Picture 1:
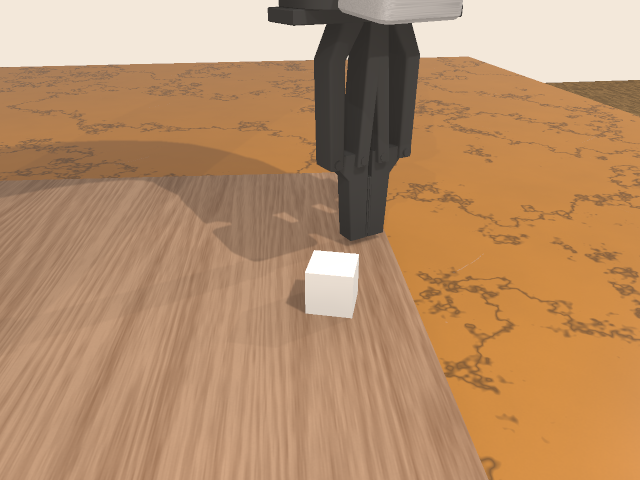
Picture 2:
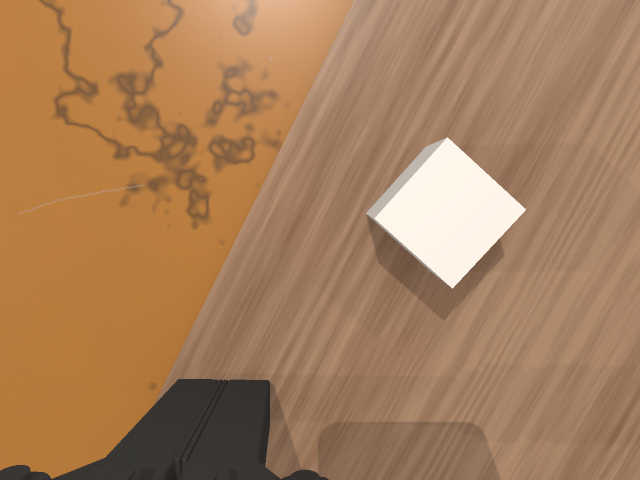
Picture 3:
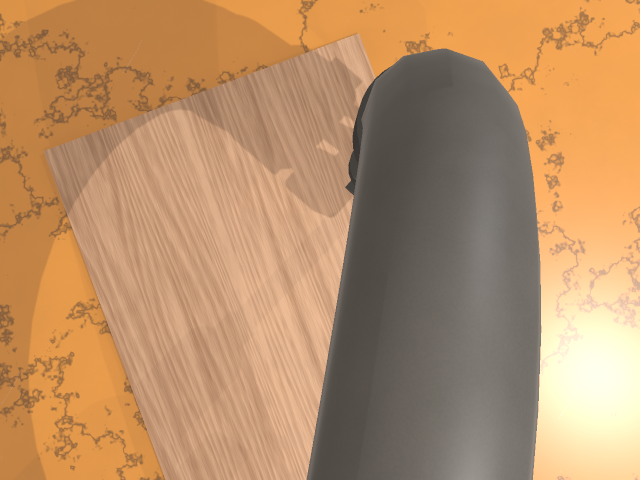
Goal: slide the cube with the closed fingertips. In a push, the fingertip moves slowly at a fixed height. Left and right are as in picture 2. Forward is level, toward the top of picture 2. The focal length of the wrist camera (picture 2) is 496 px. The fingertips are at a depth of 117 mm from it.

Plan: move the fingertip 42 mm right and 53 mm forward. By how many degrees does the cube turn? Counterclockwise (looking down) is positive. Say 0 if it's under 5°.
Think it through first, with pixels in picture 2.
The push goes from (223, 403) to (407, 175).
In picture 2, it goes mostly up.
The center of mass is at (438, 211). Projected to the push's height, it's at (431, 210).
The push's line passes left of the center of mass.
Pushing up, left of the center of mass, turns it clockwise.
Answer: -49

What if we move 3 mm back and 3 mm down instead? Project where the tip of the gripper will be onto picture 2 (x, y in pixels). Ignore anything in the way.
(226, 411)
